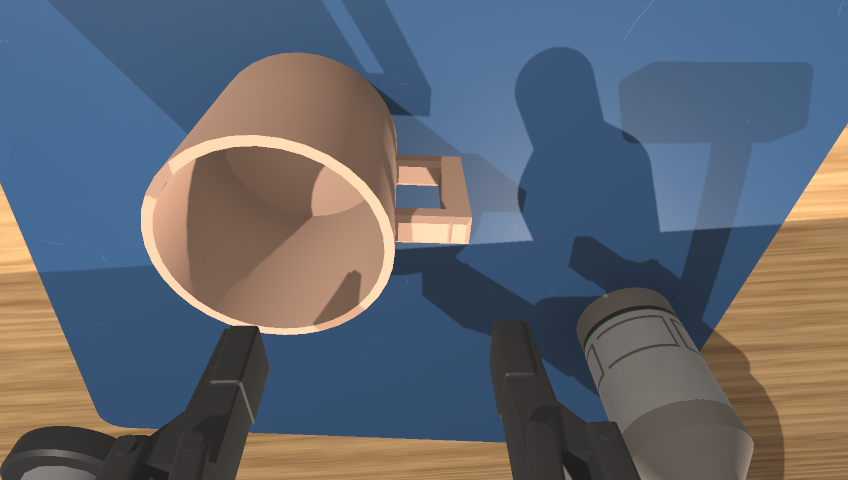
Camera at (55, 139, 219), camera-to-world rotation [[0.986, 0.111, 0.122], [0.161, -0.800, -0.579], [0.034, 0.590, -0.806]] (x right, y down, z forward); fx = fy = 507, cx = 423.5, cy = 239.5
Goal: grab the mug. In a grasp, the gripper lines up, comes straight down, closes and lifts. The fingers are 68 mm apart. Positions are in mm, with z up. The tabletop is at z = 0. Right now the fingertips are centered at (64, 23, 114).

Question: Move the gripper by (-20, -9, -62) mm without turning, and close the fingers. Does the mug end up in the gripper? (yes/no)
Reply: no
